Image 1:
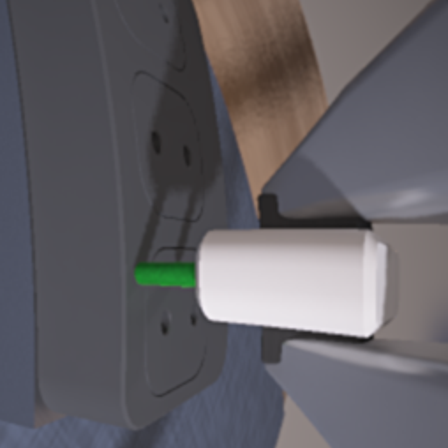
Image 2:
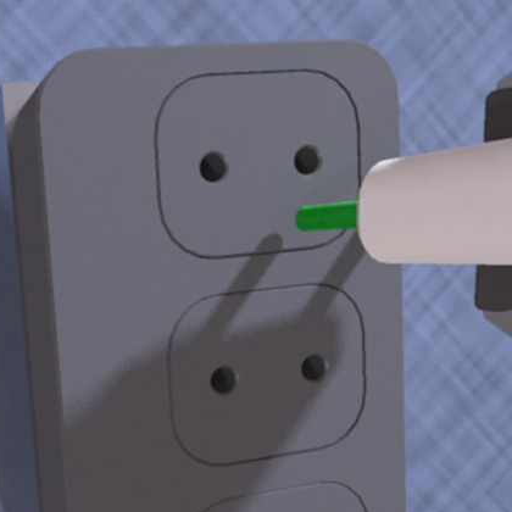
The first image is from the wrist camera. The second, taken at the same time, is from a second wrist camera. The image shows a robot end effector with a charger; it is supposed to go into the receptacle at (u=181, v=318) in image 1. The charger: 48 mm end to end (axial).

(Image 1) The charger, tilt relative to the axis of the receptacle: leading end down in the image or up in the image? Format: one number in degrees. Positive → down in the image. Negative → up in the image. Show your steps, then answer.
Leading end at (163, 273)
30 mm back along its center line: (297, 278)
If it were straight, that would be at (301, 278)
The difference has a component of 1.4 px down in the image
At about 5.64 px/mm, that's 1.4 / 5.64 = 0.2 mm
Its tail end leans asin(0.2 / 30) = 0° that way
=> 0
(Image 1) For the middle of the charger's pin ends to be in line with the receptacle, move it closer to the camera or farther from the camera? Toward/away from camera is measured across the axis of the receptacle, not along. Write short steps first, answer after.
Image 1: leading end at (163, 273), receptacle at (181, 318)
Image 2: leading end at (342, 217), receptacle at (261, 164)
Let g be the gap along the axis, d the offset away from image 1's camera, and s the offset downward in image 1
s ≈ -9.7 mm
In image 1 it looks -4.3 mm out along the axis: 0.93 g + 0.37 d + 0.01 s = -4.3
In image 2 it looks 11.4 mm out along the axis: 0.59 g - 0.78 d + 0.19 s = 11.4
Solving: g = 1.7 mm, d = -15.7 mm
=> farther
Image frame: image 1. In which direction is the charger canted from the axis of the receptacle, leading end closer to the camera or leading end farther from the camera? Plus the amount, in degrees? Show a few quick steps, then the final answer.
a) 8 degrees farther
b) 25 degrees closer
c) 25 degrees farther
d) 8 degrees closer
If it were straight, the charger would be seen about 66° from end-on
It's seen about 58° from end-on
Its tail end leans 66 - 58 = 8° closer to the camera, so its leading end points farther from the camera
=> a
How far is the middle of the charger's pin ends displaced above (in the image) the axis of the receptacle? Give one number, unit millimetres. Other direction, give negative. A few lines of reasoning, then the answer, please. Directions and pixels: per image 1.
Leading end at (163, 273), receptacle at (181, 318)
Gap along the axis ≈ 1.7 mm
Pushed straight in, it lands at (156, 273)
Its miss has a component of 43.9 px up in the image
Scale that way ≈ 4.52 px/mm
Offset = 43.9 / 4.52 = 9.7 mm
=> 9.7
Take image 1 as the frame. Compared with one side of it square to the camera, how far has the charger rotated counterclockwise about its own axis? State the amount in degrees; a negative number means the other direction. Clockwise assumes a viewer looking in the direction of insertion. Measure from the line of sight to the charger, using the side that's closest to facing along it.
0
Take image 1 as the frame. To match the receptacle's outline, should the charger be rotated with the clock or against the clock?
against
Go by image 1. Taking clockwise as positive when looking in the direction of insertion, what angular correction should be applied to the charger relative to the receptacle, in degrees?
-2°
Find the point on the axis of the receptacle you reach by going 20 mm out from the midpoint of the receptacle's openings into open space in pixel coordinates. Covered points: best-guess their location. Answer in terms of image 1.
(260, 324)
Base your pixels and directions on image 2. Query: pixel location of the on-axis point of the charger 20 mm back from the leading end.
(466, 207)
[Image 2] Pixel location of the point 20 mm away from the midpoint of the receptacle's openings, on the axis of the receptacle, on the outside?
(352, 141)
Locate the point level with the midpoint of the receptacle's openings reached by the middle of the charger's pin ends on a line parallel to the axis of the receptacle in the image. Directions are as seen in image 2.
(334, 217)
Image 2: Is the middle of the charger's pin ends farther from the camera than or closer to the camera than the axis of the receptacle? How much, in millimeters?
farther, 14.1 mm
